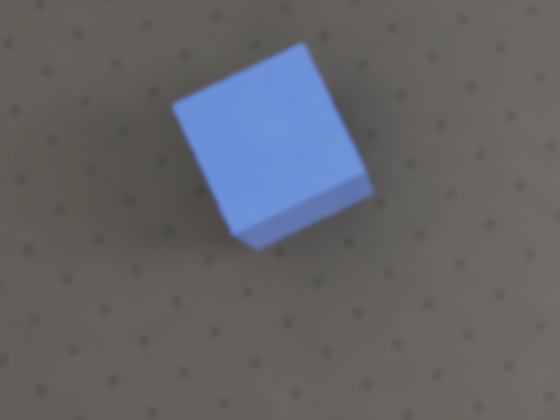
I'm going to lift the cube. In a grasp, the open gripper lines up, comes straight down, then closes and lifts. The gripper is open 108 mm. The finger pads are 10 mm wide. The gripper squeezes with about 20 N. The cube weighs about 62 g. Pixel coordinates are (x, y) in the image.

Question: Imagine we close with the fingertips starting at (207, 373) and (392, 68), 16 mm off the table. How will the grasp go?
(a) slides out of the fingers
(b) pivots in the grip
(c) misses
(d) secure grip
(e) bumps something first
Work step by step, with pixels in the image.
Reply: Way in: clear.
The fingers overlap it by 25 mm from their tips.
They meet a corner or a slope.
That's too steep for friction to hold.
Answer: a
